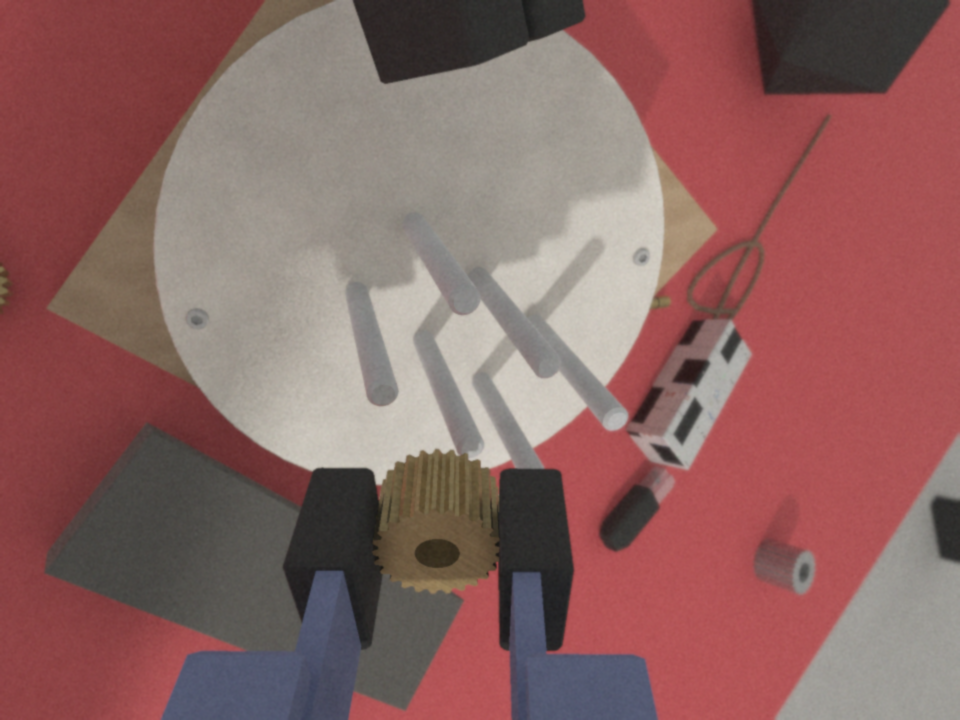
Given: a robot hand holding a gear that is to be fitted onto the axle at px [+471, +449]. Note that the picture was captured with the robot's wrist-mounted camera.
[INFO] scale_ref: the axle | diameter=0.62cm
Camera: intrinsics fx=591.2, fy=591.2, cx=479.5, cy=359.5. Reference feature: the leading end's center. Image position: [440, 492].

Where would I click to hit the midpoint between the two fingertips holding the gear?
[439, 512]
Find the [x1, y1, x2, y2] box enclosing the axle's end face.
[461, 440, 481, 458]
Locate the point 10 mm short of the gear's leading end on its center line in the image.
[438, 534]
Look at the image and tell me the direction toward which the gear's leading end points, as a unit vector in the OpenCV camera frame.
[-0.02, -0.56, 0.83]
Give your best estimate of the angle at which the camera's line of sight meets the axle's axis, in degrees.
40 degrees
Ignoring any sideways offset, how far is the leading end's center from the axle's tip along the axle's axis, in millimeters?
13.8 mm
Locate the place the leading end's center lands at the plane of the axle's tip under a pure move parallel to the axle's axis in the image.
[425, 448]
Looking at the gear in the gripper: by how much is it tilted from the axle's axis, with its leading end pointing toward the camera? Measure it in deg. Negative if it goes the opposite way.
1
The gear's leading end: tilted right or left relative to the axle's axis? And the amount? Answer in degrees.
Right, 15 degrees
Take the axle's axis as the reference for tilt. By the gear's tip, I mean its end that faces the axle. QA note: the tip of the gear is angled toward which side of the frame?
Right
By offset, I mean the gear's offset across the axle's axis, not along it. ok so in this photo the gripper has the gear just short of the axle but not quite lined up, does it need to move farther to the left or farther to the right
farther to the right
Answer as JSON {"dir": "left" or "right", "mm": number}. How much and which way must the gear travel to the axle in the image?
{"dir": "right", "mm": 8.9}
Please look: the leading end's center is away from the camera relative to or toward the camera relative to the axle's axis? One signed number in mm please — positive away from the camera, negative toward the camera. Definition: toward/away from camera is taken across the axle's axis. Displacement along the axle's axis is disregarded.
-4.7
